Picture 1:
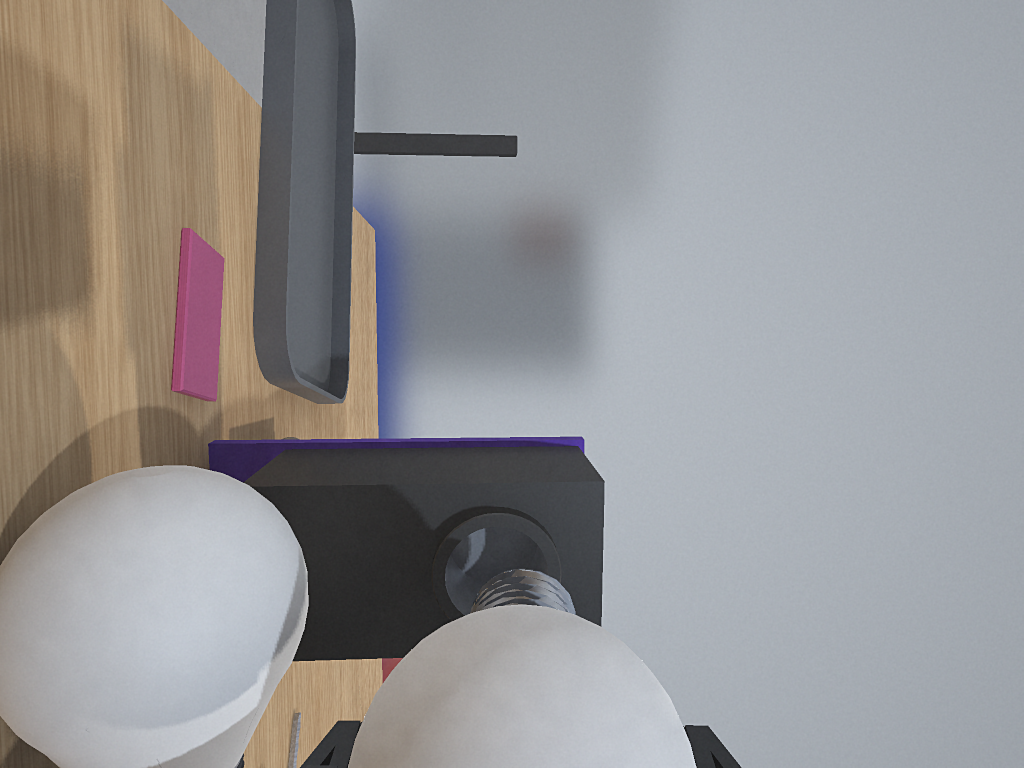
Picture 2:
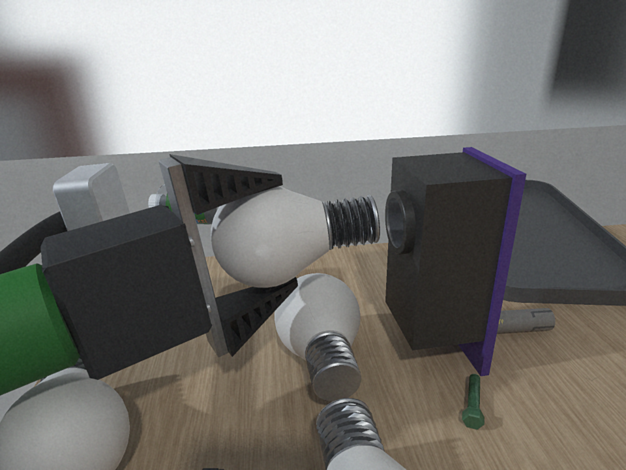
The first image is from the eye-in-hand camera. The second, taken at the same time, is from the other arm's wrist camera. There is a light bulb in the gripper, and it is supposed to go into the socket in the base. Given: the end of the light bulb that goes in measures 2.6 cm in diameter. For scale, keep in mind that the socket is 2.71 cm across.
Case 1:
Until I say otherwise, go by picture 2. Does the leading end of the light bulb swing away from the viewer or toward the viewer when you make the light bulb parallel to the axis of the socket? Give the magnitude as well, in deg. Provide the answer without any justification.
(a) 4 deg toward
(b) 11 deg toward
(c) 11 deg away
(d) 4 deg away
d
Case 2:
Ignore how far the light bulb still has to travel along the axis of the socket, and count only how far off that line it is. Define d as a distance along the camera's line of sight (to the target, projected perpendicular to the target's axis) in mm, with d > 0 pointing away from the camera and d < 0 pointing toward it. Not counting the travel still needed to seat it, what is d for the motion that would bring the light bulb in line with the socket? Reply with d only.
6.7
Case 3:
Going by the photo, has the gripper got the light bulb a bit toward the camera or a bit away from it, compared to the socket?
A bit toward the camera, 6.7 mm.
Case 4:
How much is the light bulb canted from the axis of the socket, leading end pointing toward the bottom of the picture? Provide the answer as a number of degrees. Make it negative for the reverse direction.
-3
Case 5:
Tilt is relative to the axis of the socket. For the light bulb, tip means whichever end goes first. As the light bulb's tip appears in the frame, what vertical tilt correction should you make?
Tip tilted down
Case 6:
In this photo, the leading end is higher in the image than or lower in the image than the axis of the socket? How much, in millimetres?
higher, 3.2 mm
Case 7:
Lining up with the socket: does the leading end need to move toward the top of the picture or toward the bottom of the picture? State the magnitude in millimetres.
down, 3.2 mm
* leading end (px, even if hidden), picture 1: (522, 617)
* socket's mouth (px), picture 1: (496, 576)
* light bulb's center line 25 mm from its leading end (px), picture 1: (522, 672)
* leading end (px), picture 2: (374, 218)
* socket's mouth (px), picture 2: (394, 222)
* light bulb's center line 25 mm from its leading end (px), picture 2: (326, 225)
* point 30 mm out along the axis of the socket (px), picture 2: (339, 228)
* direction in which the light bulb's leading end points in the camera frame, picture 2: [0.99, -0.15, 0.05]
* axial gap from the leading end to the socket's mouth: 12.9 mm
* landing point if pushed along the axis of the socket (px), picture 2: (398, 216)
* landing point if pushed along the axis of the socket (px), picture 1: (518, 593)
